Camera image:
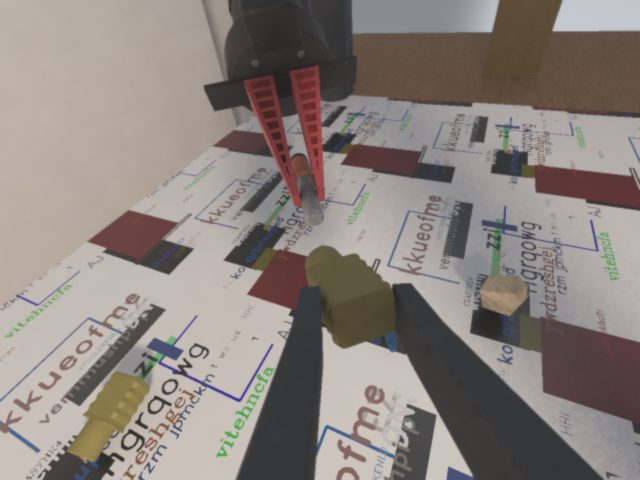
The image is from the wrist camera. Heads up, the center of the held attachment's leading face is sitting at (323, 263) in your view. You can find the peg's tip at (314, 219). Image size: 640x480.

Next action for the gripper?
Swing the held attachment's rear end 11 degrees left and 9 degrees away from the camera, pivoting on its leading end. Shift the held attachment 2 mm right and 8 mm towards the camera. Then slide it straight on.
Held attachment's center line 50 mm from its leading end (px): (361, 314)
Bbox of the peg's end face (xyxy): [308, 212, 321, 225]
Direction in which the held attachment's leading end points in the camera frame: [-0.28, -0.31, 0.91]
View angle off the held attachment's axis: 28 degrees
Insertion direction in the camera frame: [-0.14, -0.50, 0.85]
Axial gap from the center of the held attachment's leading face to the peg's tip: 35 mm
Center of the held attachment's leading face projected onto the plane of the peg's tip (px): (314, 230)
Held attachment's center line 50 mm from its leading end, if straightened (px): (342, 337)
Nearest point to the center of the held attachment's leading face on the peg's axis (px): (323, 250)
